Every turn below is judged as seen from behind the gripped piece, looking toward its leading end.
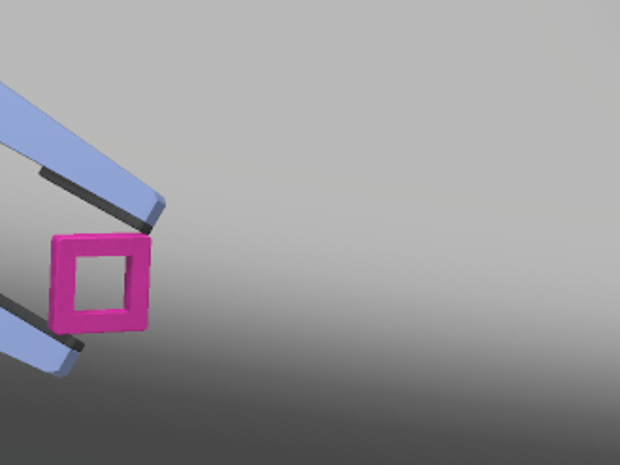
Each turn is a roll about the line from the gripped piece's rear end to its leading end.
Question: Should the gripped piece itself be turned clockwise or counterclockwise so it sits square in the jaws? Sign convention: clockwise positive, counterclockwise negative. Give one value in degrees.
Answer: -29.5
